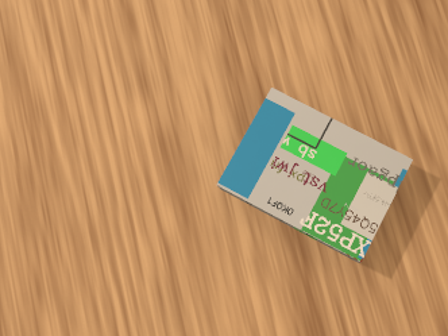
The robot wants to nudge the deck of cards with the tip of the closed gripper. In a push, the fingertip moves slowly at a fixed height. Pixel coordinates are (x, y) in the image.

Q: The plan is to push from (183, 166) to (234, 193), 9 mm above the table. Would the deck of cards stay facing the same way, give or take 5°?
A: No.
